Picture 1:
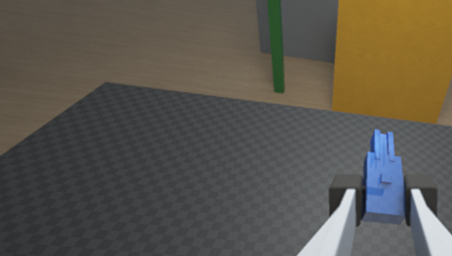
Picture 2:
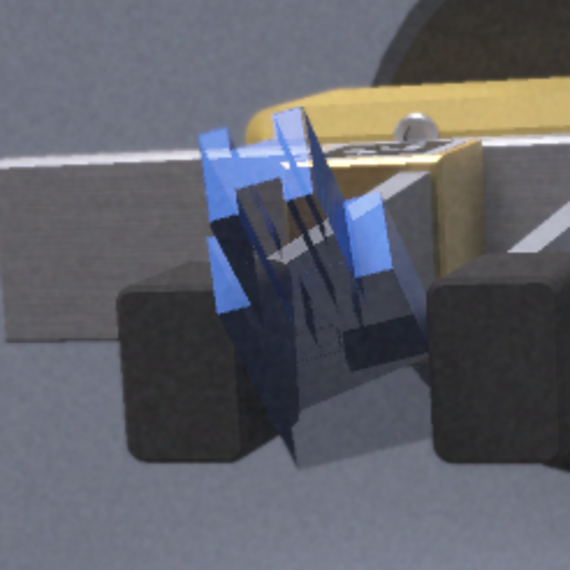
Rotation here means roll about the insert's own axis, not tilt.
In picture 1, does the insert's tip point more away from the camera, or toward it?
away
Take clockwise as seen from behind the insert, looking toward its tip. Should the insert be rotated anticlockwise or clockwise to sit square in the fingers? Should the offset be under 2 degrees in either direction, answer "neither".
anticlockwise
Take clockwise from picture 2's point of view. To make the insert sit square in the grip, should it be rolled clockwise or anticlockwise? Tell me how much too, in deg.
16 degrees clockwise
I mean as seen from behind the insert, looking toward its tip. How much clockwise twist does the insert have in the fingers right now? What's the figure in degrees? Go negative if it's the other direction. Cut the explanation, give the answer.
16
